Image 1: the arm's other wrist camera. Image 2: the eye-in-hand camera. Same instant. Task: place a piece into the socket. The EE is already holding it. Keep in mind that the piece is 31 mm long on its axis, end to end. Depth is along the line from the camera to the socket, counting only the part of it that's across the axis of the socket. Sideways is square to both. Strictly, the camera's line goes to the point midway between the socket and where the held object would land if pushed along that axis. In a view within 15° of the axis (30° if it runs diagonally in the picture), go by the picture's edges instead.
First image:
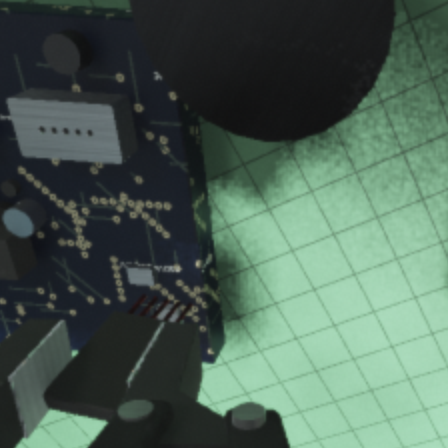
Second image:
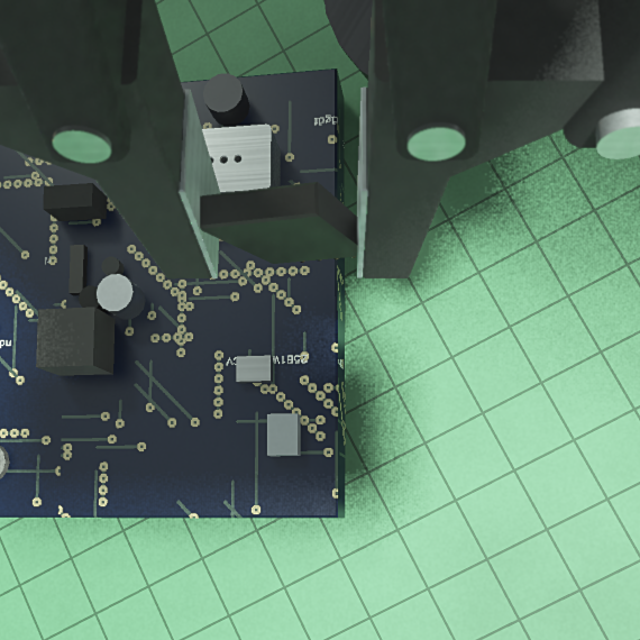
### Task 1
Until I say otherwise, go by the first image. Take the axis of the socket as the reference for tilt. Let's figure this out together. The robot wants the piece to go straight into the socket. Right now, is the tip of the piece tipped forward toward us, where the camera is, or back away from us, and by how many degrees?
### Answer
Forward toward us, 11.7 degrees.
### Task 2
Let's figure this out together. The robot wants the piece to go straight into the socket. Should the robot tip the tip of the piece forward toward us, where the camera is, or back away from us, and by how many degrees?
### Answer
Back away from us, 11.7 degrees.
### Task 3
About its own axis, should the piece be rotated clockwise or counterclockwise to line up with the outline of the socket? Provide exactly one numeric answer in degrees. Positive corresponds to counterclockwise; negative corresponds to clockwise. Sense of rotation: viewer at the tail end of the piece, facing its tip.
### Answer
0.0
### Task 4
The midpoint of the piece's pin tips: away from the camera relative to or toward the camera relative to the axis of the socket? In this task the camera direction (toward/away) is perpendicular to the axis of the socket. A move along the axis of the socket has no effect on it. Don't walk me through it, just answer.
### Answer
Toward
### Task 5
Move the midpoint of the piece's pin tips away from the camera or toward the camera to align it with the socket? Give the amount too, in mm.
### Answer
Away, 2 mm
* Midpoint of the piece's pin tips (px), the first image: (167, 300)
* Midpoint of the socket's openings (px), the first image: (65, 131)
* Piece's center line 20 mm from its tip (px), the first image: (114, 366)
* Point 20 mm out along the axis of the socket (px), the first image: (11, 163)
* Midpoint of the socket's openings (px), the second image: (209, 160)
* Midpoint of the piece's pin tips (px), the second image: (336, 256)
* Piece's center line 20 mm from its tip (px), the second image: (290, 227)
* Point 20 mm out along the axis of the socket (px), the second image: (172, 102)
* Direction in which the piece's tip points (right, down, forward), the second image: [0.30, -0.04, 0.95]
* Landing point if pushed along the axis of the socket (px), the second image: (352, 295)
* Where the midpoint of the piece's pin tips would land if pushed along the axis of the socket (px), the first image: (200, 254)
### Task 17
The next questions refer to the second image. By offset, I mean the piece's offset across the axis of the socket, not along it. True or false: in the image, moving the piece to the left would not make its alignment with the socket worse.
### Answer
True
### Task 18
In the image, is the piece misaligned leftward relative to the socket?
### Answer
No
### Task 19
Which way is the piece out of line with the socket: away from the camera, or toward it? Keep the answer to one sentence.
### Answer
It is out of line toward the camera.
